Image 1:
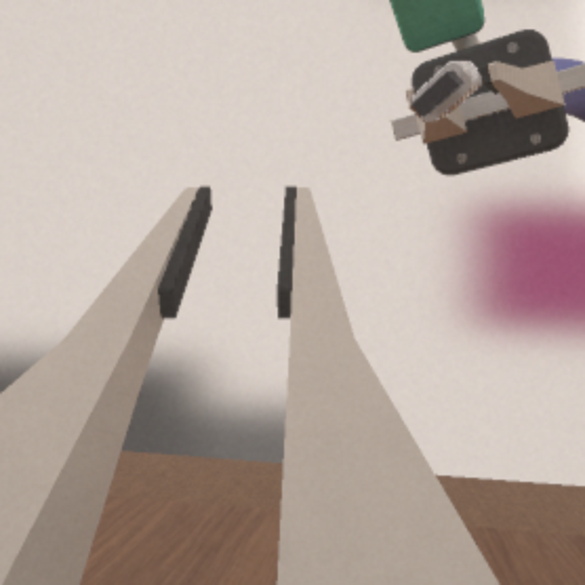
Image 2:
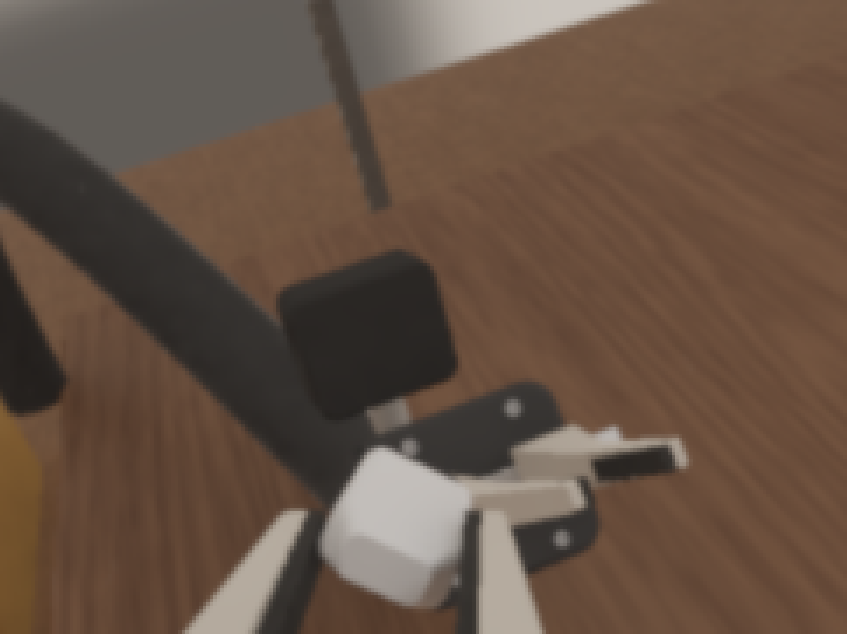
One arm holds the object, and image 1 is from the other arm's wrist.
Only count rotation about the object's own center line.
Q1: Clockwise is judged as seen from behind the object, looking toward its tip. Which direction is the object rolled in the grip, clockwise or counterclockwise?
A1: clockwise
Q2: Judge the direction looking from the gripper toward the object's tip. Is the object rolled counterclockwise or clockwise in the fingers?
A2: clockwise
